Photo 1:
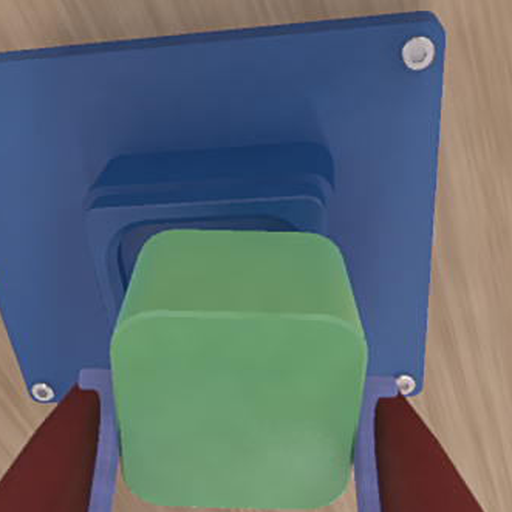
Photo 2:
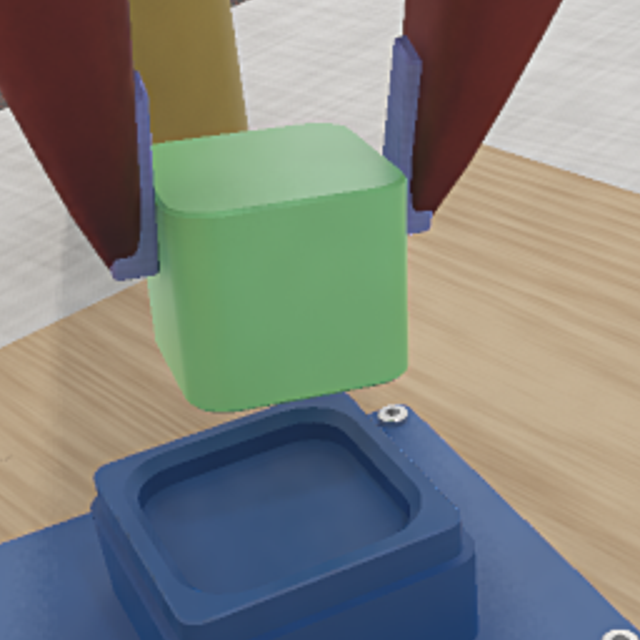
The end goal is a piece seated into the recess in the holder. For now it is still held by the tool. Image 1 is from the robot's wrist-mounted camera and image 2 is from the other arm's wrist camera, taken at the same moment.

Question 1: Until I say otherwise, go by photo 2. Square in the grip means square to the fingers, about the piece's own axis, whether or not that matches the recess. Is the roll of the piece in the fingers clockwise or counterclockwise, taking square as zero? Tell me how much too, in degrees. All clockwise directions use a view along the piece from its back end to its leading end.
0.0°
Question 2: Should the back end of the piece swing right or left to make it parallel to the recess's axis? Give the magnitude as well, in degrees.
left, 3.8°
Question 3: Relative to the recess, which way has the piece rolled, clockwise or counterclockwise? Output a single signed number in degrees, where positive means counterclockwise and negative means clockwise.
-6.9
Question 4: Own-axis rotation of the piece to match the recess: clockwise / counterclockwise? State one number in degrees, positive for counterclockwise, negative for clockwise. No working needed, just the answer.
6.9
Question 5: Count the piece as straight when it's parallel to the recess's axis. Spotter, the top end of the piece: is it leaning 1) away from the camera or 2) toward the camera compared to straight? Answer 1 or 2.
1
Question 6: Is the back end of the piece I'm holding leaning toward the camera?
No.
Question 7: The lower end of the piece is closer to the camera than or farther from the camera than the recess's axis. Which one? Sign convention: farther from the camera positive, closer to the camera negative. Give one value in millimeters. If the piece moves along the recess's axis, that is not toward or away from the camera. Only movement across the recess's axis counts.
11.2
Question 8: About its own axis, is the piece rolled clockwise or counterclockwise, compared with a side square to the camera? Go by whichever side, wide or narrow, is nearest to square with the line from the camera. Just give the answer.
counterclockwise
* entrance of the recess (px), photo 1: (213, 309)
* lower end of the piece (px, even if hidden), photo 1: (239, 322)
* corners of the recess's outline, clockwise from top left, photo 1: (106, 231), (300, 220), (308, 379), (142, 383)
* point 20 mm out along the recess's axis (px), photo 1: (200, 363)
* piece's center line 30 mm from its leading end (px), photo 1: (236, 418)
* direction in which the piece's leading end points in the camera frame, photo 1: [0.02, -0.54, 0.84]
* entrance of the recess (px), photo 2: (269, 492)
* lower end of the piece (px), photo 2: (278, 353)
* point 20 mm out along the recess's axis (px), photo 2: (251, 390)
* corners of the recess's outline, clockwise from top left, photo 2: (122, 473), (325, 402), (428, 513), (202, 599)
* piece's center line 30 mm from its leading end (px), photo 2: (263, 169)
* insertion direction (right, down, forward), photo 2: [0.09, 0.73, 0.68]
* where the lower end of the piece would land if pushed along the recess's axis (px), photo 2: (293, 451)
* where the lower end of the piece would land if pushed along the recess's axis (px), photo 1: (248, 271)
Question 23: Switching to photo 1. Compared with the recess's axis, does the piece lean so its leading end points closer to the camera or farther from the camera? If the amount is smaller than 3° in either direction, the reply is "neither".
farther
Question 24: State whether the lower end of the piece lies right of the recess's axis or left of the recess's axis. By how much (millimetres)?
right, 5.6 mm
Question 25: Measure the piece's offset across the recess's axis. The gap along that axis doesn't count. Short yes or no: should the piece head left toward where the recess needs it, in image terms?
Yes
